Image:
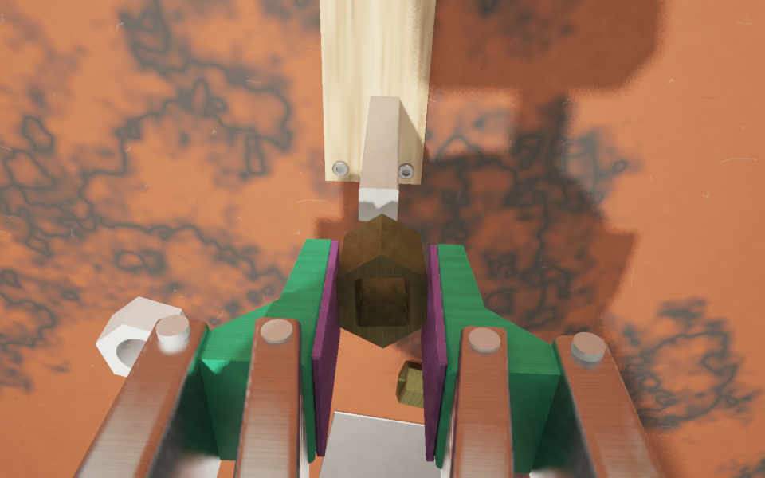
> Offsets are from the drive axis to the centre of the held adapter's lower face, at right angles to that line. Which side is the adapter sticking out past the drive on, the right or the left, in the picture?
right
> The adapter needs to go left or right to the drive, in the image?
Left
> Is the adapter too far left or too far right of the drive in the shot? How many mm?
Right, 1.7 mm
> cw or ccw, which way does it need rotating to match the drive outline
cw
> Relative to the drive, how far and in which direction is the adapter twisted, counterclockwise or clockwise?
It's twisted 3.3° counterclockwise.
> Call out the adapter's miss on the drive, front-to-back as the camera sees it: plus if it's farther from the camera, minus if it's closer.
+3.7 mm
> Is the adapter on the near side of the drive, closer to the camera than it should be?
No
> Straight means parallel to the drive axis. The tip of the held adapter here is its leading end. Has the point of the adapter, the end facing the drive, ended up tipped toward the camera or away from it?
Away from it
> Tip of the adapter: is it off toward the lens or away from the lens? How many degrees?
Away from the lens, 16.1°
